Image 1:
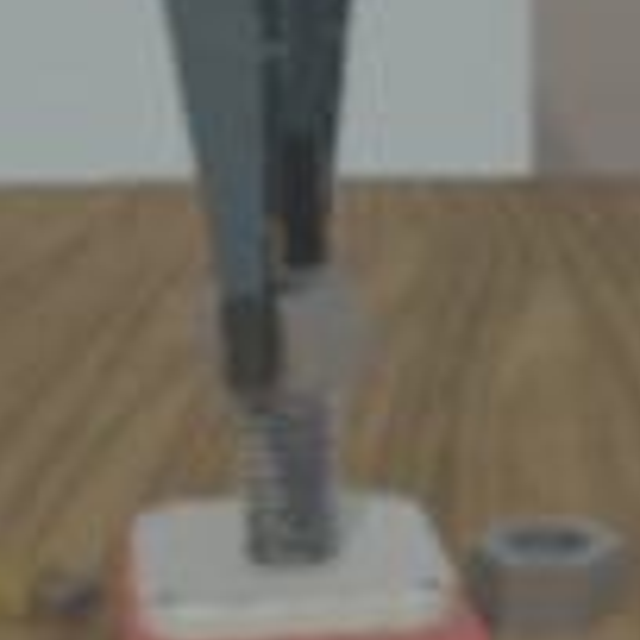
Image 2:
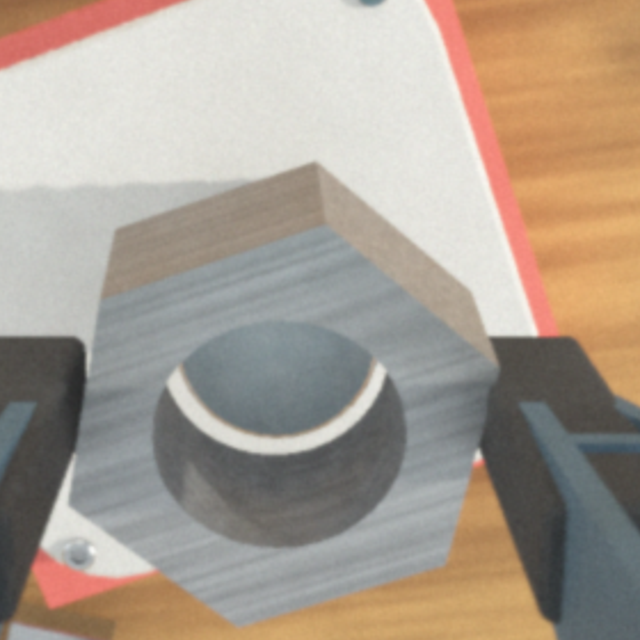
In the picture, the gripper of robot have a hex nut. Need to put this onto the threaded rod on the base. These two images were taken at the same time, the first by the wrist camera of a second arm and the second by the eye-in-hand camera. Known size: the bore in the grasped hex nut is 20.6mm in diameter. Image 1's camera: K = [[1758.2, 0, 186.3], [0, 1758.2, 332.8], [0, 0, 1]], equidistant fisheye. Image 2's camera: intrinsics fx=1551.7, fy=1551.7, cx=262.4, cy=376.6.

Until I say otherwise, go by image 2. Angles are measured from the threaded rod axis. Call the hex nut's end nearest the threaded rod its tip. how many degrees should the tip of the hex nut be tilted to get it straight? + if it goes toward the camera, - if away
-7.7°
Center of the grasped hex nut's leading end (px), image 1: [288, 373]
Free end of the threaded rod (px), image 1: [288, 391]
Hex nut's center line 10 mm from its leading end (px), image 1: [279, 323]
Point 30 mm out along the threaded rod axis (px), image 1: [284, 238]
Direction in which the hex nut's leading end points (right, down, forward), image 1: [0.17, 0.96, 0.20]
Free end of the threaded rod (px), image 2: [276, 343]
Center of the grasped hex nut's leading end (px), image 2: [275, 353]
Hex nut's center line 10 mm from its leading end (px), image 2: [277, 400]
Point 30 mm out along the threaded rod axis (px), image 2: [276, 452]
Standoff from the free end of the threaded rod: 3.6 mm
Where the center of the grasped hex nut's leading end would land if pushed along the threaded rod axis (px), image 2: [275, 342]
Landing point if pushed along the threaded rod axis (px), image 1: [288, 391]
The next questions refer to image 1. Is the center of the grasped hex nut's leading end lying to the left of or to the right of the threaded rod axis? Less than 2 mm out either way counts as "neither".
neither
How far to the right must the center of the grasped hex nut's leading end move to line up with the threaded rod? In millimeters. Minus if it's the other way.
-0.1
